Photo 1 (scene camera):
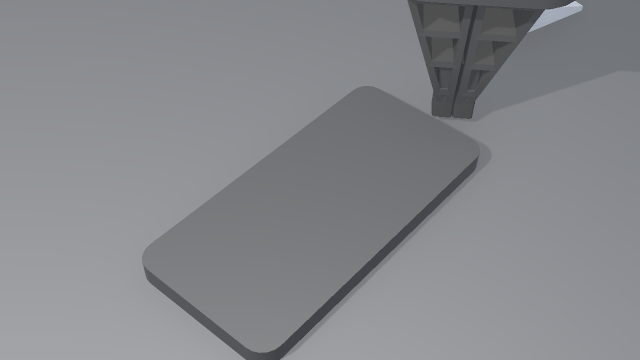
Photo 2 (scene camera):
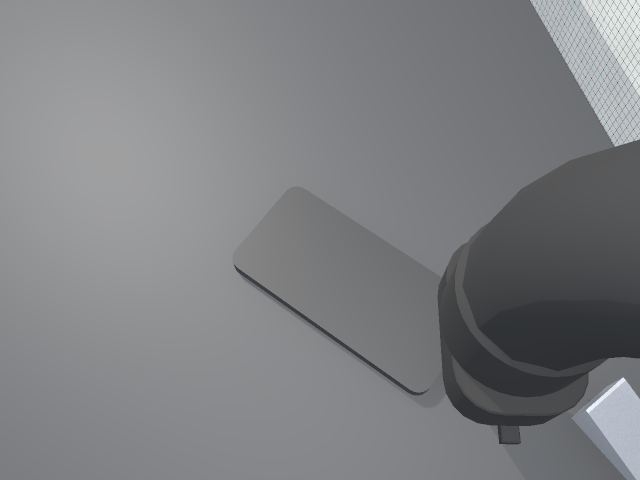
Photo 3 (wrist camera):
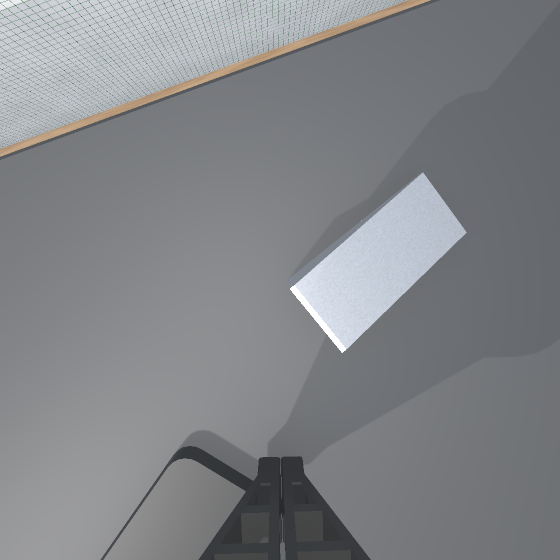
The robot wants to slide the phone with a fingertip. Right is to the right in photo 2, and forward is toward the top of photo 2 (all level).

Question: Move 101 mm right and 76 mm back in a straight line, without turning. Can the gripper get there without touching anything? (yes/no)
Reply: no
